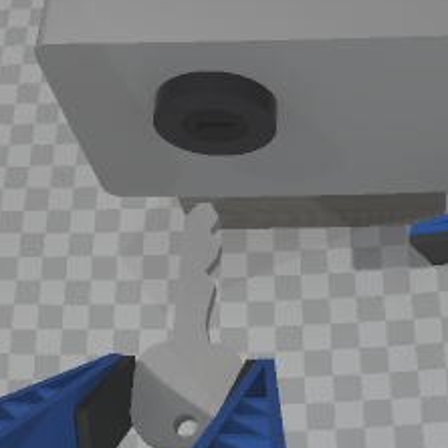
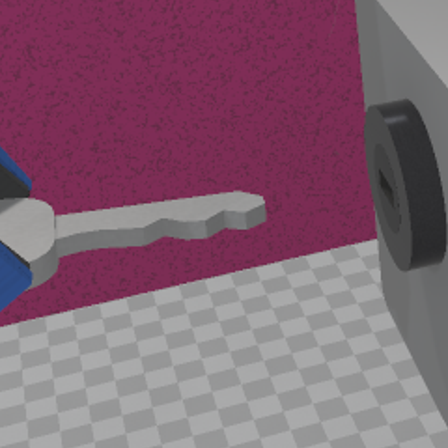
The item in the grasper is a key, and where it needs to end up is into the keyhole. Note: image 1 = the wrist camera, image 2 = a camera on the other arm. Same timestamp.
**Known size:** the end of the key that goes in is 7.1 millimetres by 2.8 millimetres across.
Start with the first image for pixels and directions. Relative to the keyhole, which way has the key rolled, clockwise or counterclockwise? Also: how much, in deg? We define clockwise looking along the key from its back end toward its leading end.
0 degrees
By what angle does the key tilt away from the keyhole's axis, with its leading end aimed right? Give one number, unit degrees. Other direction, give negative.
2
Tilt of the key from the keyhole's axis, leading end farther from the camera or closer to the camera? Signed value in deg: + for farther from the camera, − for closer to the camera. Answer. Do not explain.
3
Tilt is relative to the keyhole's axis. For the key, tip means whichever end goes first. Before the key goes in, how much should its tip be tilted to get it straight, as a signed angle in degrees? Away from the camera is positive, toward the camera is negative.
-3°
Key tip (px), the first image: (206, 206)
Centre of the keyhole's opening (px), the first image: (214, 126)
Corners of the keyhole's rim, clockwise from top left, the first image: (194, 122), (232, 122), (234, 130), (197, 130)
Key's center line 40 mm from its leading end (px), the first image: (188, 412)
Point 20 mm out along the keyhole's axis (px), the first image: (208, 220)
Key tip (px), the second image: (264, 208)
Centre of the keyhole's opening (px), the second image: (386, 188)
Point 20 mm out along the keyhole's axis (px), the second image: (246, 217)
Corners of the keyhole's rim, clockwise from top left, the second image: (379, 167), (393, 190), (394, 210), (380, 186)
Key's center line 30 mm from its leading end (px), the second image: (38, 240)
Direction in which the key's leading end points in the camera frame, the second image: [0.96, -0.13, 0.26]
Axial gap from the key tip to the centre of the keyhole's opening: 17.4 mm
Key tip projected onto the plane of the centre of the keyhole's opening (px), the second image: (385, 183)
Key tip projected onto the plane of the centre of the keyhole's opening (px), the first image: (211, 125)
